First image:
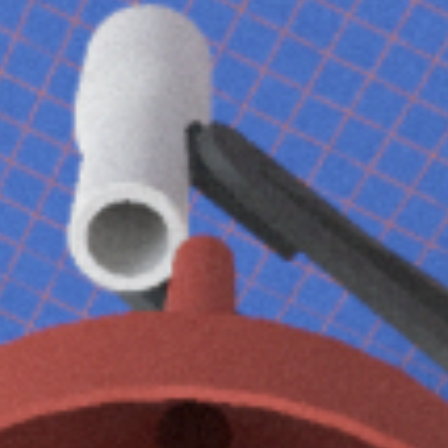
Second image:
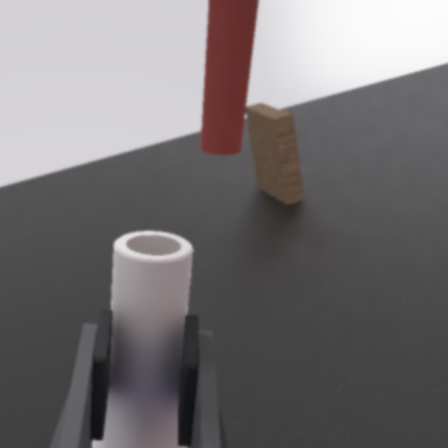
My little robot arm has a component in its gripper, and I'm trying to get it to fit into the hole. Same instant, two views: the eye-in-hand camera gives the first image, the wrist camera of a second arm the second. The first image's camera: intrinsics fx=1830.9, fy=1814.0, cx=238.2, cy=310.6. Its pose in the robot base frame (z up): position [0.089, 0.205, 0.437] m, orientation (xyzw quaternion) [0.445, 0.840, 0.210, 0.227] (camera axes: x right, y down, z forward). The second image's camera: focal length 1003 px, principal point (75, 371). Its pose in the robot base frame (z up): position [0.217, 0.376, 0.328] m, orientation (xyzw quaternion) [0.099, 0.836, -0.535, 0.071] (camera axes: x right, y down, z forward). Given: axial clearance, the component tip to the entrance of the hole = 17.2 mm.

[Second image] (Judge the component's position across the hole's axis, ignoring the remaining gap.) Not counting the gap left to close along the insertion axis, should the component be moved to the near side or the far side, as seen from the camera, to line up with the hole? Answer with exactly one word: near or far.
far
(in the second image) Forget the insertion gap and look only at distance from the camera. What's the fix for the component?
Move it away from the camera.
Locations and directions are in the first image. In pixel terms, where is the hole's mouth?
(127, 239)
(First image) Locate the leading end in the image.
(203, 262)
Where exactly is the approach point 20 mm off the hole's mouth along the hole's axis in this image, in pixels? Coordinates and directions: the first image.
(118, 317)
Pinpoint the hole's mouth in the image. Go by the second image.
(153, 244)
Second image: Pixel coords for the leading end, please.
(220, 149)
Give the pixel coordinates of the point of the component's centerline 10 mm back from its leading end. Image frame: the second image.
(226, 81)
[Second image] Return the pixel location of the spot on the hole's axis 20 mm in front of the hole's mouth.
(161, 122)
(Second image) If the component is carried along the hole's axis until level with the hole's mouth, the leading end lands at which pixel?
(210, 255)
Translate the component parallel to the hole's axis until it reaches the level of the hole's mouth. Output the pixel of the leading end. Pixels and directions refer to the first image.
(205, 198)
